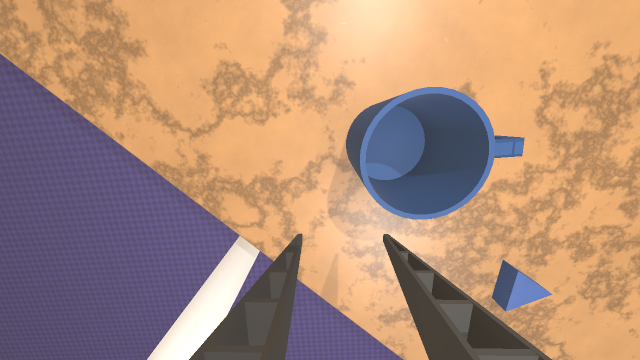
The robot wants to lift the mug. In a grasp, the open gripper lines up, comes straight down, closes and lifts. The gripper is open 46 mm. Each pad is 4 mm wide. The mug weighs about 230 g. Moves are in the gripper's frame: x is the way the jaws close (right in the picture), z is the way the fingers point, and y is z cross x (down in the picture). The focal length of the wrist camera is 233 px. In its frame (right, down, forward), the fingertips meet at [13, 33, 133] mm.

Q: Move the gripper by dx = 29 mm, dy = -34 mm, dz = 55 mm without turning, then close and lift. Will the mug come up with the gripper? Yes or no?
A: Yes
